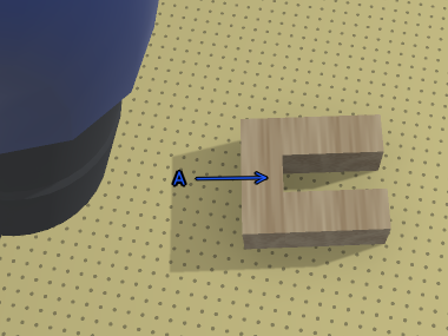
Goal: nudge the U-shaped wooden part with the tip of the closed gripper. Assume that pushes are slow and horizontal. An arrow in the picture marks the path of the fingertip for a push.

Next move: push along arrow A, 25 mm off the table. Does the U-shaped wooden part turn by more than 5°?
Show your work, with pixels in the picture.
The push goes from (196, 178) to (265, 177).
In the picture, it goes mostly right.
The center of mass is at (306, 181). Projected to the push's height, it's at (307, 177).
The push's line passes through the center of mass.
Pushing right, through the center of mass, slides it with almost no turn.
Answer: No.
